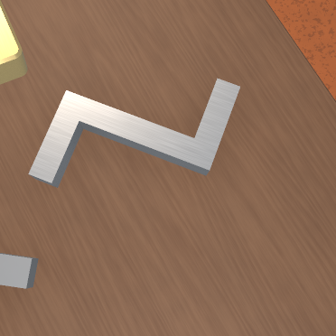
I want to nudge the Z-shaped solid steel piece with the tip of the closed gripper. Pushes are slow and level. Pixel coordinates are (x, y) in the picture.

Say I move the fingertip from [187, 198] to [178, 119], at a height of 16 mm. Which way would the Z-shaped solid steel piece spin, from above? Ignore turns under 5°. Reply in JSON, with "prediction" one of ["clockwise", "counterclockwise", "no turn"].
{"prediction": "counterclockwise"}
